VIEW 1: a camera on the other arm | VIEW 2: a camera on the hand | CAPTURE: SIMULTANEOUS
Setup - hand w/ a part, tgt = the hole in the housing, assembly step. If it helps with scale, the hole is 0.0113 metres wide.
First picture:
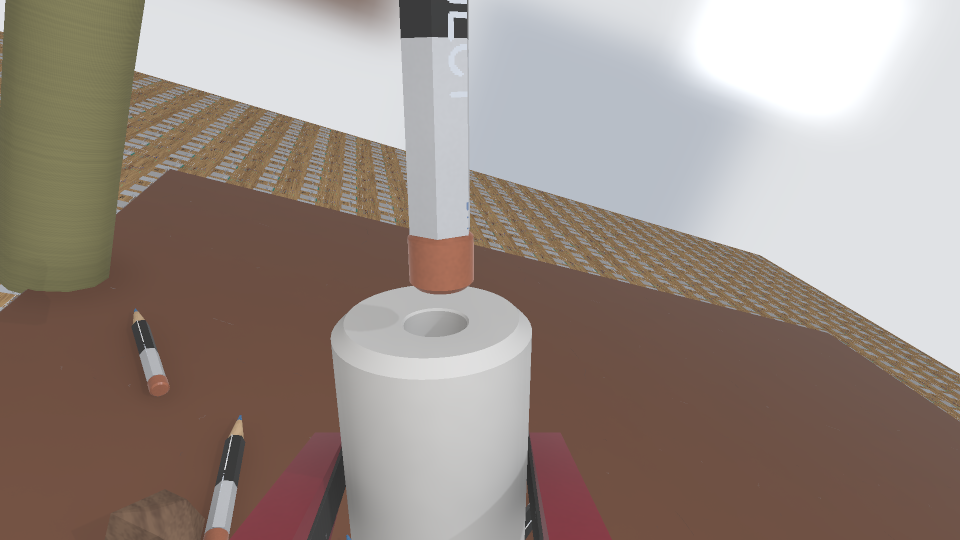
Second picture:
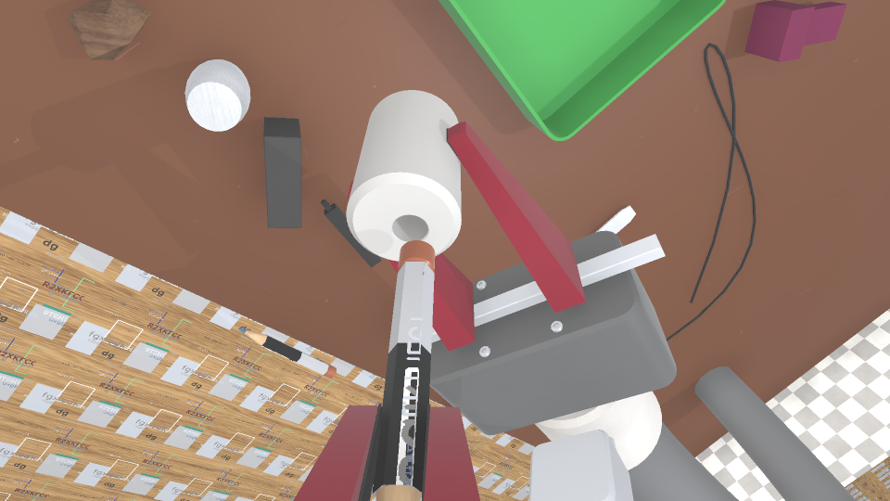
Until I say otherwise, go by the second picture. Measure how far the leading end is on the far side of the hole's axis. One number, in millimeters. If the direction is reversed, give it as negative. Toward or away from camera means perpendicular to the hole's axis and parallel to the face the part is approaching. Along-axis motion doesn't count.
1.3
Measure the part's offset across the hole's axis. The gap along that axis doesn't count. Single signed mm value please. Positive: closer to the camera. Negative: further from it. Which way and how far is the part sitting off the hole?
-1.3
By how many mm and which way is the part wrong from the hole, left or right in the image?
3.0 mm right
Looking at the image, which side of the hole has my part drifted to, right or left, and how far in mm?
Right, 3.0 mm
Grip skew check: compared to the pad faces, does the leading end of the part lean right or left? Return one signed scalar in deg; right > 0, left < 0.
0
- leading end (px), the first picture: [441, 284]
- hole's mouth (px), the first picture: [435, 321]
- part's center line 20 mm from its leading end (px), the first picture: [438, 165]
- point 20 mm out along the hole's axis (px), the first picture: [432, 212]
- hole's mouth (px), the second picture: [409, 229]
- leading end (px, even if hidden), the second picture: [417, 251]
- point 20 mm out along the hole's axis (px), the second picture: [405, 274]
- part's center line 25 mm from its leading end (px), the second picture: [412, 313]
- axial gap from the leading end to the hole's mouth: 8.2 mm
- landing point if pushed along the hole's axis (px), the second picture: [419, 233]
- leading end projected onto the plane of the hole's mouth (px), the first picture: [443, 328]
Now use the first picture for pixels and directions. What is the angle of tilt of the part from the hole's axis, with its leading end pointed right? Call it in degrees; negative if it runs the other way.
0
